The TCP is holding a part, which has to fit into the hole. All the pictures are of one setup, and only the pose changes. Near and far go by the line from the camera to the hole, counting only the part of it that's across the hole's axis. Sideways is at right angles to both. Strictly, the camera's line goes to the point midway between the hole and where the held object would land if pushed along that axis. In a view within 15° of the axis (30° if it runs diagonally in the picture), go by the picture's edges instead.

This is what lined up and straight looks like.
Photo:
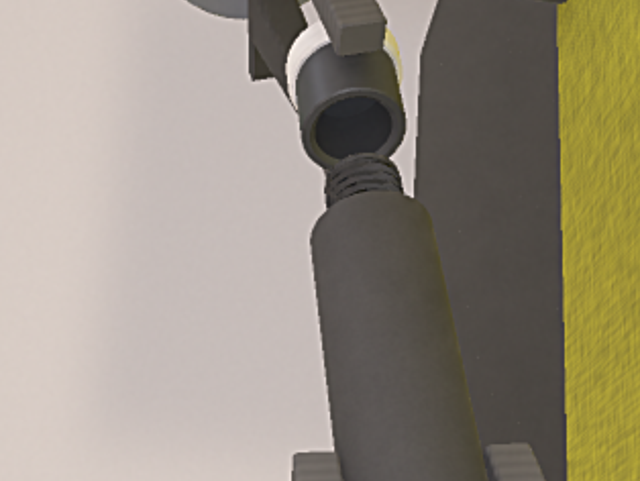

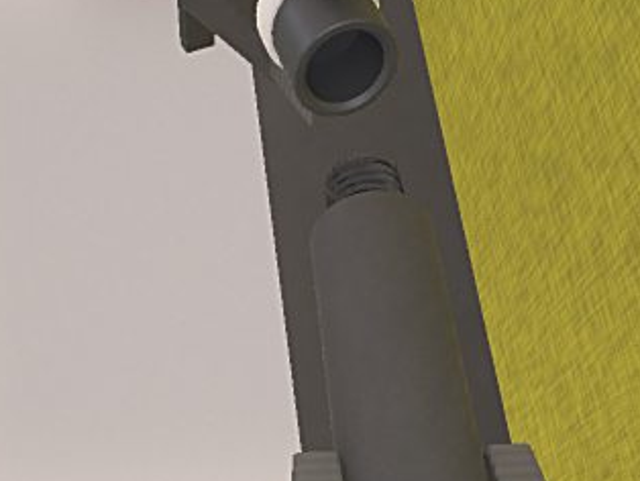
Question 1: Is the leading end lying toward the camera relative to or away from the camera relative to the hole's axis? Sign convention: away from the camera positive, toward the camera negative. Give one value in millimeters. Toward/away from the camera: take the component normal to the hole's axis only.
11.8
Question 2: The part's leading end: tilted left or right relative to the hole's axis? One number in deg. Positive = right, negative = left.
11
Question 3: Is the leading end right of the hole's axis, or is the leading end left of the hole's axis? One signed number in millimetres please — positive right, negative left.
-7.1
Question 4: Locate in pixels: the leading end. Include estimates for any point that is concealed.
(361, 180)
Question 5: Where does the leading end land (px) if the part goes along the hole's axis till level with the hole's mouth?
(336, 127)
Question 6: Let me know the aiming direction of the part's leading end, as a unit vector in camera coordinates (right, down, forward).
[-0.04, -0.83, 0.55]

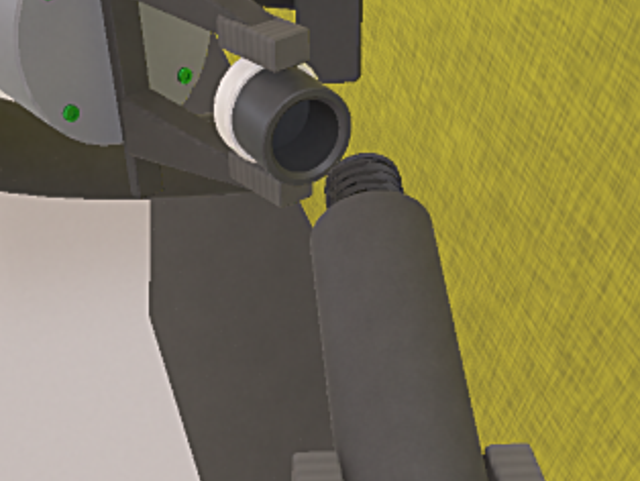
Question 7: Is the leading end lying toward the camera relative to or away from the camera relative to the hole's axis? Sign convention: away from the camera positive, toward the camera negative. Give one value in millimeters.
0.1
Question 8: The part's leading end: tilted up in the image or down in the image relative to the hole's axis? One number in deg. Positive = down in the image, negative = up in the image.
-27
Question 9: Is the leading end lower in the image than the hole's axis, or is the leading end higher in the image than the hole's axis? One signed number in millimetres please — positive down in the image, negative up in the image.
-0.1
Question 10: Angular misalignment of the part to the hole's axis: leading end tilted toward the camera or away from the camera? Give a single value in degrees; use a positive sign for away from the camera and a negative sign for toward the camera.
5
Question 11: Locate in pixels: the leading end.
(361, 180)
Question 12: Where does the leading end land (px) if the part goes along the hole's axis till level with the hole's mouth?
(308, 138)
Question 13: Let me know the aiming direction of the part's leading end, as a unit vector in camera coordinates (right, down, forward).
[-0.04, -0.83, 0.55]

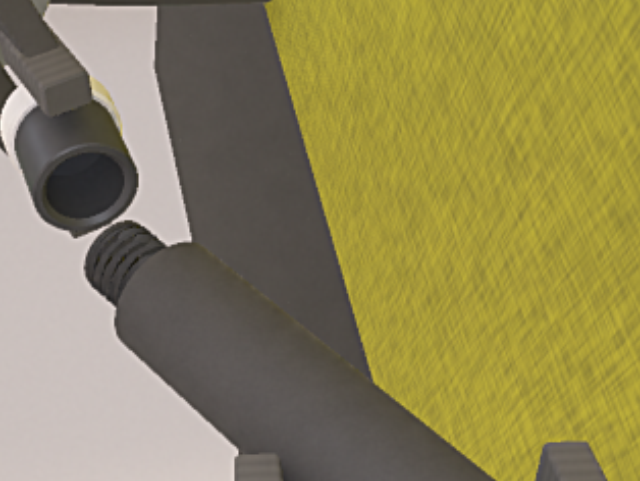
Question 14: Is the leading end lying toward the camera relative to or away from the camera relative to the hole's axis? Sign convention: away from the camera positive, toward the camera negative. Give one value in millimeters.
1.8
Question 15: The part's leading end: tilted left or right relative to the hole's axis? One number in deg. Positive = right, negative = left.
-21
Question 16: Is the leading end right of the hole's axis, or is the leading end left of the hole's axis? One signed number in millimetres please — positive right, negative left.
0.2
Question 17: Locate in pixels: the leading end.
(114, 253)
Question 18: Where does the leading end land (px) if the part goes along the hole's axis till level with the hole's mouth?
(90, 196)
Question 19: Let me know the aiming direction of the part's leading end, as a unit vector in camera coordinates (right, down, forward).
[-0.66, -0.60, 0.45]

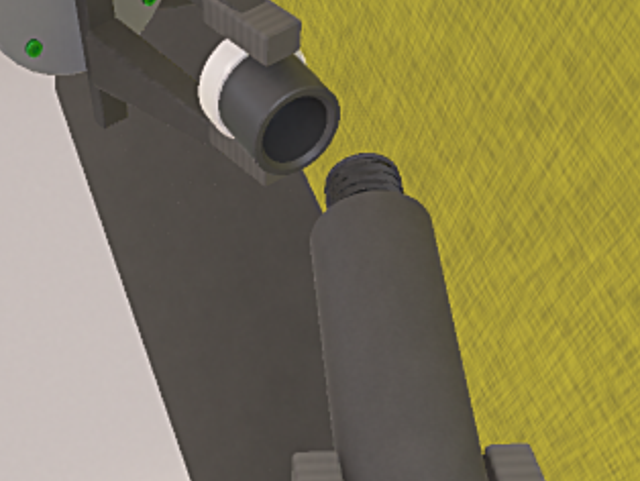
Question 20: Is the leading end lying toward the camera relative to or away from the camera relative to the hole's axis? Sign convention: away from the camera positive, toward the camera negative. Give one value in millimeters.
-3.5
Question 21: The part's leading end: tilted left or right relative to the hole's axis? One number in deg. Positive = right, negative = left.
22
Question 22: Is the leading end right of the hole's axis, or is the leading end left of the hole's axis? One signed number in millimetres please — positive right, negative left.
3.0
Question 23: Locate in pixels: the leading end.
(361, 180)
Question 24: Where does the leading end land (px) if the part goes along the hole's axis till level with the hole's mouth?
(300, 115)
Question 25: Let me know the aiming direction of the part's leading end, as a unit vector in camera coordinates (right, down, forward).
[-0.04, -0.83, 0.55]

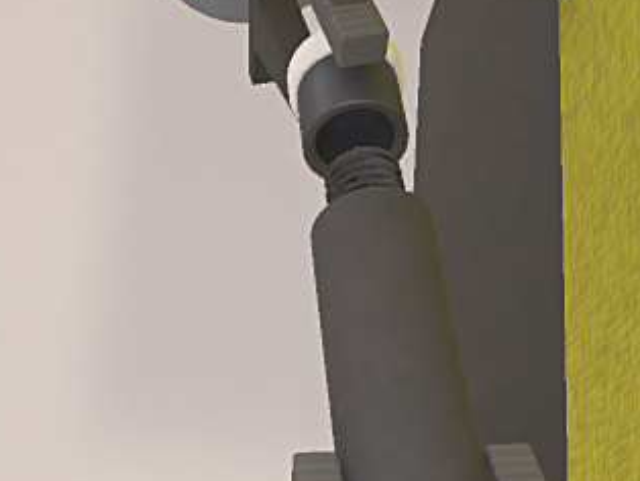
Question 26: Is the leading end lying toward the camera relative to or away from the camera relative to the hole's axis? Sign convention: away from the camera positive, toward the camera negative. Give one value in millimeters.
-1.7
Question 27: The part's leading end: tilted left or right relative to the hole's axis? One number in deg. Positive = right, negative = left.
0
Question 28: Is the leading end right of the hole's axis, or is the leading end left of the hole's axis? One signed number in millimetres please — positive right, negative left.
0.4
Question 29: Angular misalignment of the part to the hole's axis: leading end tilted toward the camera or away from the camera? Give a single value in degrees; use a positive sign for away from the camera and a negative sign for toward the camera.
-1
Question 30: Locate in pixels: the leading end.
(362, 174)
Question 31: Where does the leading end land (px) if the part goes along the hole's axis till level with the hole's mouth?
(356, 138)
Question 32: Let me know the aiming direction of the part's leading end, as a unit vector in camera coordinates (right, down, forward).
[-0.04, -0.84, 0.53]

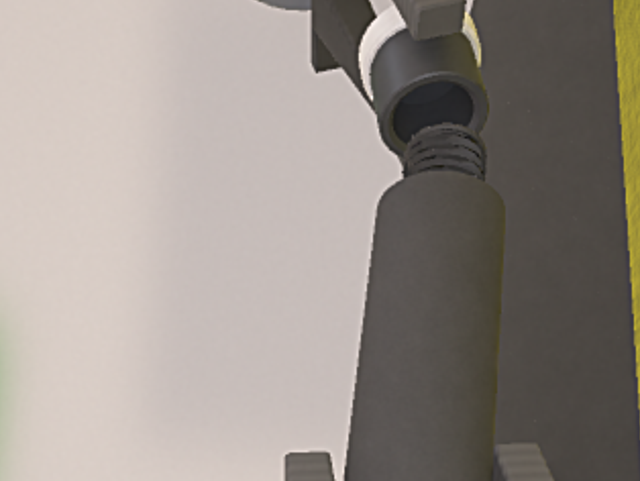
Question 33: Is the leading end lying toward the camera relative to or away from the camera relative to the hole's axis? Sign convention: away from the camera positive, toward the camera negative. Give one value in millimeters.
-2.9
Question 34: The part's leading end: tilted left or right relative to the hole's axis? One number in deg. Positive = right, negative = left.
14
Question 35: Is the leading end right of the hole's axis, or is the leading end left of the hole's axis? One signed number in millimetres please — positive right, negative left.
0.8
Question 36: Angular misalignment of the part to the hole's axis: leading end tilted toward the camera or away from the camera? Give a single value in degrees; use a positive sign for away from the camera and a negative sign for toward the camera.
-3
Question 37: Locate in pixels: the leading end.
(445, 150)
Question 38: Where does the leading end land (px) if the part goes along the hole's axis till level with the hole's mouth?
(435, 107)
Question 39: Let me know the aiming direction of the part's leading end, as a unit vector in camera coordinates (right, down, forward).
[0.17, -0.89, 0.43]

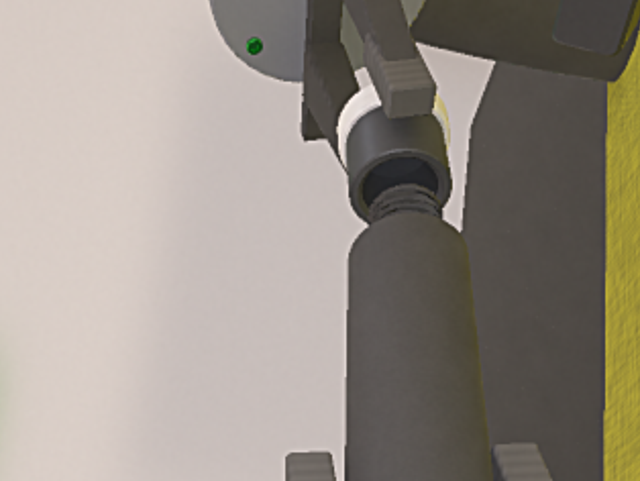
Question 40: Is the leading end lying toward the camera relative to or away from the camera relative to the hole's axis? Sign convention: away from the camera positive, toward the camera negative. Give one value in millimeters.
-2.2
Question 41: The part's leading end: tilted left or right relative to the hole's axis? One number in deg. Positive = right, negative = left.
3
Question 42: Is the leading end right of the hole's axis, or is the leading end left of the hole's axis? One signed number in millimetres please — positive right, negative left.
0.4
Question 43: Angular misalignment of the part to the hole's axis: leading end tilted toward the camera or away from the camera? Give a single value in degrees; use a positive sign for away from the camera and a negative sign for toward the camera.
4
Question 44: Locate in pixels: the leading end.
(405, 213)
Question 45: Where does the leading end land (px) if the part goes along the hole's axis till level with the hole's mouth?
(401, 184)
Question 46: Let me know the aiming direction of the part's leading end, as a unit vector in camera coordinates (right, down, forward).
[0.09, -0.75, 0.65]
